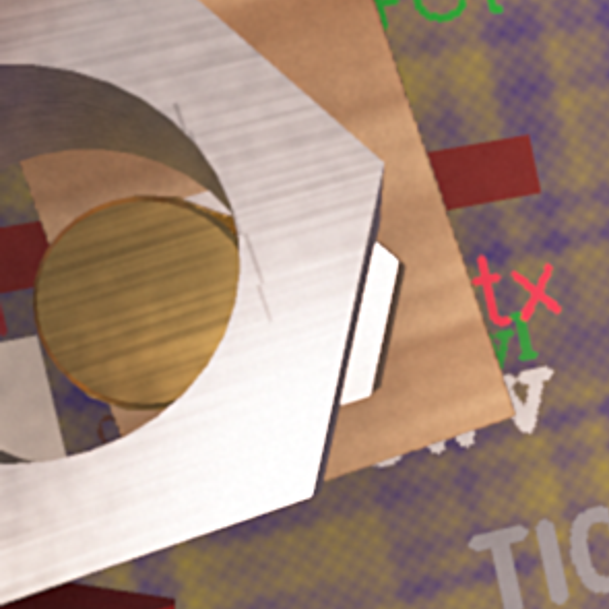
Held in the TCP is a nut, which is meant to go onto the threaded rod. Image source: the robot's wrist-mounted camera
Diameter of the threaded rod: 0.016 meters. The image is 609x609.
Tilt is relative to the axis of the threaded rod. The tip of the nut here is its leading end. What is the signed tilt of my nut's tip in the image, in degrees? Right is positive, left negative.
-6°
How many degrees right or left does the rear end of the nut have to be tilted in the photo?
6° left.
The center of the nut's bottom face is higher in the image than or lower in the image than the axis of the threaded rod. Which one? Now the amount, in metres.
0.000 m
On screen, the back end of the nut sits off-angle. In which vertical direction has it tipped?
Up
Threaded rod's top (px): (147, 302)
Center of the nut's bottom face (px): (92, 306)
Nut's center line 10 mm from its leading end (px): (44, 275)
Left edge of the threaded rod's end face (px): (37, 302)
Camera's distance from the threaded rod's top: 9.8 cm
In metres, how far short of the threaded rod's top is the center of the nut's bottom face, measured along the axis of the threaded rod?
Hard to tell from nearly end-on: about 0.021 to 0.032 m. A side view would settle it.
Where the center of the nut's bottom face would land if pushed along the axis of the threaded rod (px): (212, 306)
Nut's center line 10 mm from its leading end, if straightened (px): (17, 306)
